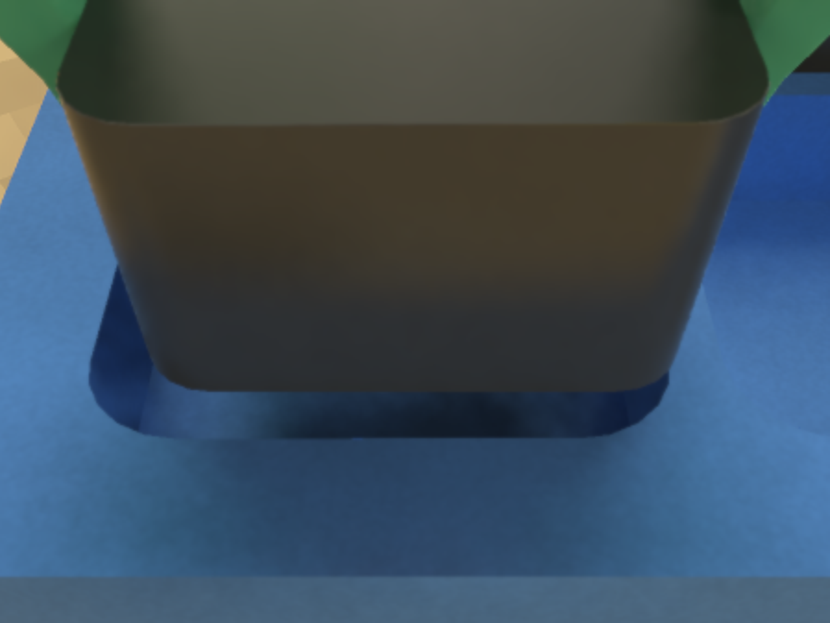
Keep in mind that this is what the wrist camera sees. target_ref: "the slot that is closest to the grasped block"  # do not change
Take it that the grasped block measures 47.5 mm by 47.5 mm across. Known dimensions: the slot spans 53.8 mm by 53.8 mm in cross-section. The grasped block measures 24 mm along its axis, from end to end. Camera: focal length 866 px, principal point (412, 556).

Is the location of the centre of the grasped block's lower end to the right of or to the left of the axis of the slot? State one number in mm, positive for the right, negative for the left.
3
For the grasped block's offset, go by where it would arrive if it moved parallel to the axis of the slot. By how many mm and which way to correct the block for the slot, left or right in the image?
3 mm left
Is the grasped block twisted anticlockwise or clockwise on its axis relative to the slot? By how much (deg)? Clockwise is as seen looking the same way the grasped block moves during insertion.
0°
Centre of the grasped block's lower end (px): (413, 218)
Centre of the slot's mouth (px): (382, 239)
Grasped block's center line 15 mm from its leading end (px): (412, 67)
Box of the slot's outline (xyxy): [68, 95, 685, 438]
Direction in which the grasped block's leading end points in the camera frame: [0.00, 0.54, 0.84]
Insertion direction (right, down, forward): [0.00, 0.54, 0.84]
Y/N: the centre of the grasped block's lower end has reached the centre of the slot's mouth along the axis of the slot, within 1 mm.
No
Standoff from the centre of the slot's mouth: 3 mm
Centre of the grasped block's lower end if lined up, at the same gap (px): (382, 216)
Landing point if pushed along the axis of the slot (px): (413, 241)
